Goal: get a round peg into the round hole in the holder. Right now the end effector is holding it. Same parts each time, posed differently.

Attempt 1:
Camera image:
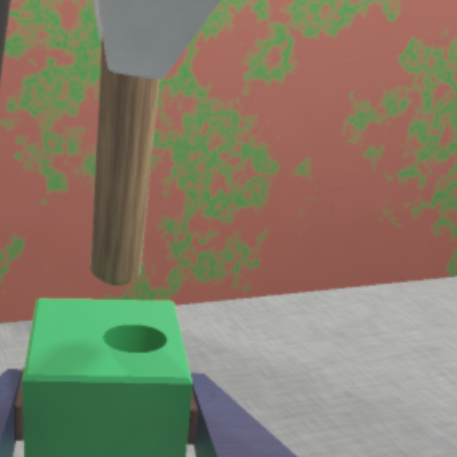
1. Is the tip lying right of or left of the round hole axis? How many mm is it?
4.8 mm left
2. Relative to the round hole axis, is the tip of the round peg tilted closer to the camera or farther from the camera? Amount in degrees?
11° farther
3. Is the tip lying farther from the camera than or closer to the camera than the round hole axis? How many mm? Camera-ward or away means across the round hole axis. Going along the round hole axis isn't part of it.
4.2 mm farther

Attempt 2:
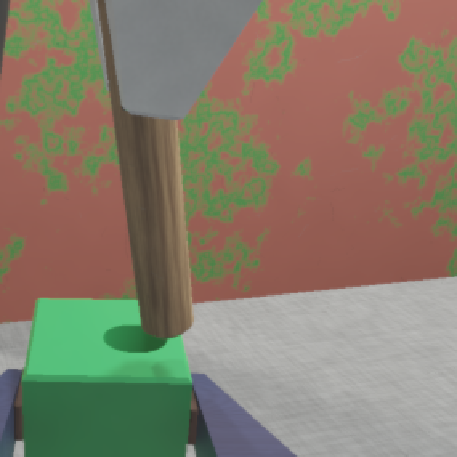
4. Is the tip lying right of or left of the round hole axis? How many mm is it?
6.8 mm right
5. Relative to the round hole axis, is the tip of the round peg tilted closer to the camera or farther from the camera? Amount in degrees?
9° farther
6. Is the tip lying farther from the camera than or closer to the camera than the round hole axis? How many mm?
7.8 mm closer

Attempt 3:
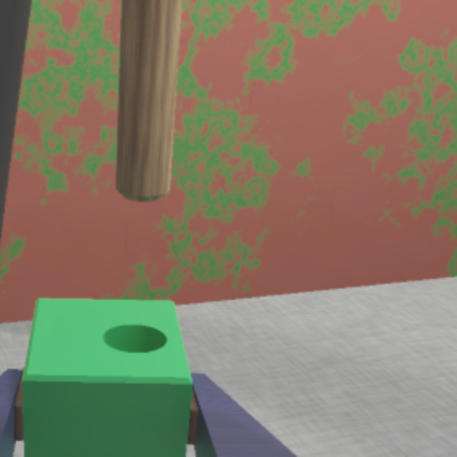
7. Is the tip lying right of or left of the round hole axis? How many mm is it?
0.0 mm
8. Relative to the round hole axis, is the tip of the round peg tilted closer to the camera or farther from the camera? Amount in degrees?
0°
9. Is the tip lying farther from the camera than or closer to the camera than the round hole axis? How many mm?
0.0 mm

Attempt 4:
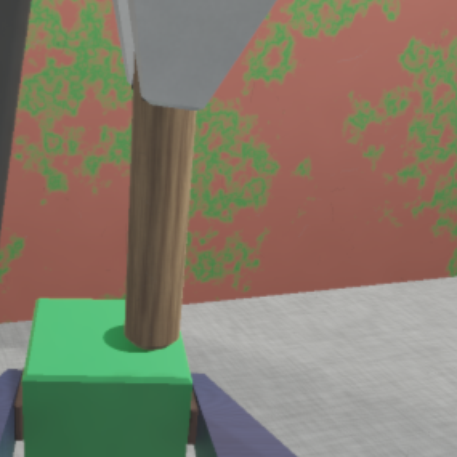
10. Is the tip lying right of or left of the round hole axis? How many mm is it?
3.4 mm right
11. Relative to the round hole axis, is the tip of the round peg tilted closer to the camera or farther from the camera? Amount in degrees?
0°
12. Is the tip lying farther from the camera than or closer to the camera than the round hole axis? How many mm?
14.7 mm closer
